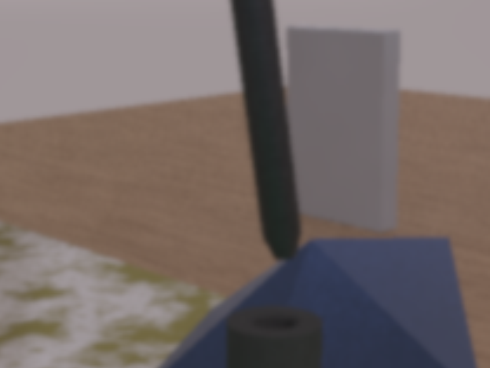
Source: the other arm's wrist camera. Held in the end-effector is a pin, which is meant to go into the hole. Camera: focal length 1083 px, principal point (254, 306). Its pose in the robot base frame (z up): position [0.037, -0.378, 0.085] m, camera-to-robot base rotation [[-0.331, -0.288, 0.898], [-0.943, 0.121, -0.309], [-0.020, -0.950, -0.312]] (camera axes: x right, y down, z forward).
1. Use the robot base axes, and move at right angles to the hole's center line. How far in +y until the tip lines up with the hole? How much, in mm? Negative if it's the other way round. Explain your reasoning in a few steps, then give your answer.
Move right ≈ -1.0 mm, along [-0.36, -0.93, -0.03]
Move away from the camera ≈ 1.7 mm, along [0.93, -0.36, 0.00]
y: -1.0 × -0.93 + 1.7 × -0.36 = 0.3 mm
Final answer: +0.3
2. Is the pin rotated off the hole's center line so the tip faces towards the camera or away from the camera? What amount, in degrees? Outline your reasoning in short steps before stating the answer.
If it were straight, the pin would be seen about 75° from end-on
It's seen about 72° from end-on
Its back end leans 75 - 72 = 3° towards the camera, so its tip points away from the camera
Final answer: 3° away
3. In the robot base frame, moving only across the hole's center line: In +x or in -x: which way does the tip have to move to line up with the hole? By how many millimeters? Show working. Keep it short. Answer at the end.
Move right ≈ -1.0 mm, along [-0.36, -0.93, -0.03]
Move away from the camera ≈ 1.7 mm, along [0.93, -0.36, 0.00]
x: -1.0 × -0.36 + 1.7 × 0.93 = 1.9 mm
Final answer: 1.9 mm +x
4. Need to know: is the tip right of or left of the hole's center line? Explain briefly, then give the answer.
Tip at (284, 256), hole at (274, 320)
Gap along the axis ≈ 8.1 mm
Pushed straight in, it lands at (283, 325)
Its miss has a component of 9.1 px right
Scale that way ≈ 8.73 px/mm
Offset = 9.1 / 8.73 = 1.0 mm
Final answer: Right
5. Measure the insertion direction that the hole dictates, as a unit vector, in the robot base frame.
[0.01, 0.03, -1.00]
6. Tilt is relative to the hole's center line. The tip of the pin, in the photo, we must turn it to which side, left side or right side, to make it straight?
left
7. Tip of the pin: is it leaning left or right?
Right.
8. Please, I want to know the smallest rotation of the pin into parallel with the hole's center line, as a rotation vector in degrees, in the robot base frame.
[8, -1, 0]
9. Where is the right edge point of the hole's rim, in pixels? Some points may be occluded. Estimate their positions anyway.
(297, 321)
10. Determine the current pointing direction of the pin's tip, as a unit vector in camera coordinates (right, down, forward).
[0.13, 0.93, 0.34]
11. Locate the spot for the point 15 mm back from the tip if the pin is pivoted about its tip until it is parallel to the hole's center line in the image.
(287, 121)
